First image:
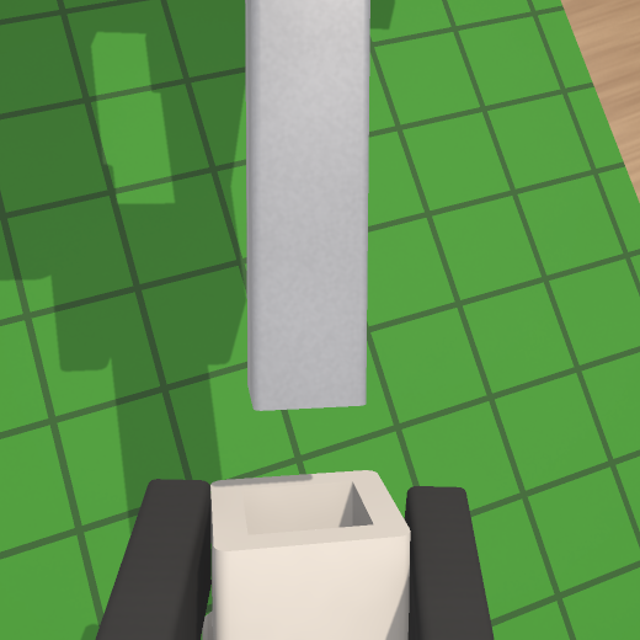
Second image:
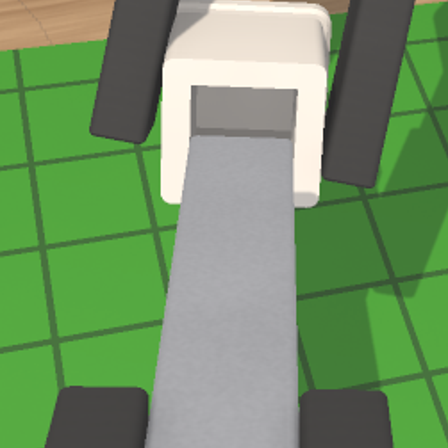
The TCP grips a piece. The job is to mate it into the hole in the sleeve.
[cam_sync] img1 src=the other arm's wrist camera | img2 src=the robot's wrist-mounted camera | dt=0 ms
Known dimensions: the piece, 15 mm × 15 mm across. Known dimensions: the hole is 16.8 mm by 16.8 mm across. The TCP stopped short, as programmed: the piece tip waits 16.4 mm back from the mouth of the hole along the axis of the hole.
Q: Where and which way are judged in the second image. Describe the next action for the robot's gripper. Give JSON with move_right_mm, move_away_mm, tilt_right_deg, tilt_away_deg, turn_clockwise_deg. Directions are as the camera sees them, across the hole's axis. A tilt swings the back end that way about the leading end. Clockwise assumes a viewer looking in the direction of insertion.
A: {"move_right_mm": 0.0, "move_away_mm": 0.0, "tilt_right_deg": 0, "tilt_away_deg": 0, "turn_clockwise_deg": 0}
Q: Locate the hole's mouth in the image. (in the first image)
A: (304, 506)
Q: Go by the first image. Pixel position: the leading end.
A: (304, 393)
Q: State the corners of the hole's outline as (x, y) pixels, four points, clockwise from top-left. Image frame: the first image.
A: (241, 489), (352, 481), (373, 524), (248, 535)
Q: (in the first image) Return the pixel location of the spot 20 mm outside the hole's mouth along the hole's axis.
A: (304, 368)
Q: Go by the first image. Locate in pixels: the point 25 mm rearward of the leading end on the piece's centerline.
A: (305, 214)
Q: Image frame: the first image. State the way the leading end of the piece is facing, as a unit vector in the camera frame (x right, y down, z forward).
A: [-0.02, 0.99, 0.12]
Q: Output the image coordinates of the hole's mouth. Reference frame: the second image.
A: (242, 135)
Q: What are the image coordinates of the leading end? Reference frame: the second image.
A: (239, 182)
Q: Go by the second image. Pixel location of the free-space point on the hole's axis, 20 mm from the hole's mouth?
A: (239, 194)
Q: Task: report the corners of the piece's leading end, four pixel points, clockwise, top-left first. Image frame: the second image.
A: (189, 135), (293, 138), (288, 228), (187, 225)
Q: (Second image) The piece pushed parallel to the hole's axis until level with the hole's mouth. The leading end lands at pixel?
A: (242, 135)
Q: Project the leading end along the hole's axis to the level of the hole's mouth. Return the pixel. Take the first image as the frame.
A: (304, 506)
